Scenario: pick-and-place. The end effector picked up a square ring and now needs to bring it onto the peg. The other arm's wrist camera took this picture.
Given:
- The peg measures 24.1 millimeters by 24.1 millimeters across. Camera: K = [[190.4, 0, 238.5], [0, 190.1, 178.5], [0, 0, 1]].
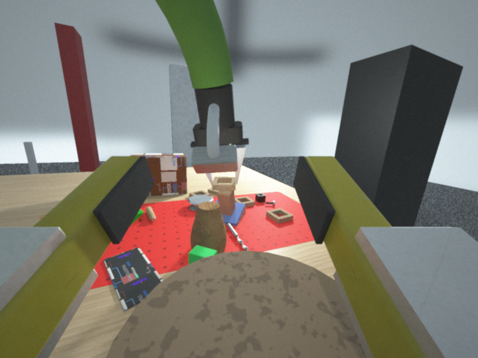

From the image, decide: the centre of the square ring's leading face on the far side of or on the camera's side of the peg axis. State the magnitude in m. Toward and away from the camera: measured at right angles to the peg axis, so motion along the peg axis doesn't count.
Can't tell exactly from this view: somewhere between 0.0070 m to the camera's side and 0.0060 m to the far side. A closer look or another angle would help.
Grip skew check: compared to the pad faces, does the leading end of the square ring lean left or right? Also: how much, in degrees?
Hard to tell from this view: somewhere between 25° left and 17° right. A closer look or another angle would help.
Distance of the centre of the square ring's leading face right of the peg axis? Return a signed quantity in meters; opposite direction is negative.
-0.0006
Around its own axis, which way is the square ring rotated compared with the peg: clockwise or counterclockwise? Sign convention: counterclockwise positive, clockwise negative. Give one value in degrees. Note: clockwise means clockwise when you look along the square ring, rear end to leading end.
+18
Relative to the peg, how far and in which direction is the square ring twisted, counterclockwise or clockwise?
It's twisted 18° counterclockwise.
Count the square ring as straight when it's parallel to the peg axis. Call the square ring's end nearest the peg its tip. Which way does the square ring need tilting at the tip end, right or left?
Right
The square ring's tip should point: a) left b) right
b
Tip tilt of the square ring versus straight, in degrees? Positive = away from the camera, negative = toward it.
-10°
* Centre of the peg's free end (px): (225, 190)
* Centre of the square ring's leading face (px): (224, 185)
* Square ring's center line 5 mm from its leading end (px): (224, 183)
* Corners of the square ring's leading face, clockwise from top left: (214, 181), (235, 181), (235, 190), (212, 190)
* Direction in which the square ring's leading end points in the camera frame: [-0.02, 0.93, 0.36]
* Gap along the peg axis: 0.0107 m
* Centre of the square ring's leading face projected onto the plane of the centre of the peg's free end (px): (225, 190)
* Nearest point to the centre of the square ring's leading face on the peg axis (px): (224, 185)
